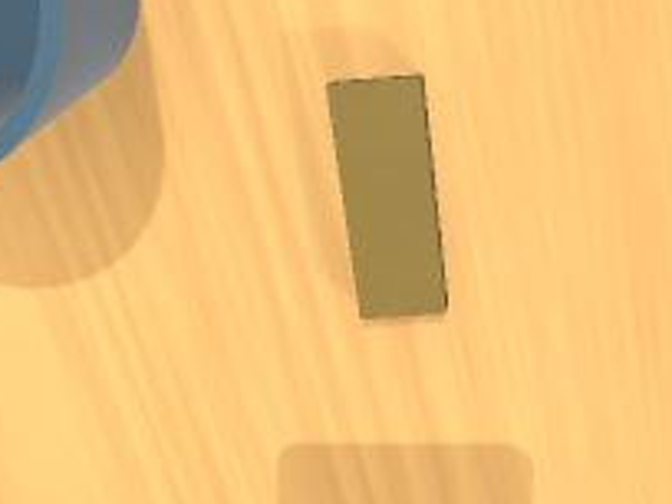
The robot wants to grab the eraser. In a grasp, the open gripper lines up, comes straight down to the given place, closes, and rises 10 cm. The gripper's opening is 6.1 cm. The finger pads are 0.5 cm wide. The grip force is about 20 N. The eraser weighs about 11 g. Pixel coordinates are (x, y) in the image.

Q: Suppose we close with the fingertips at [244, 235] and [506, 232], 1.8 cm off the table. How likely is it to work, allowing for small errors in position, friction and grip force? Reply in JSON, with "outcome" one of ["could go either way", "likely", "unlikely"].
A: {"outcome": "unlikely"}
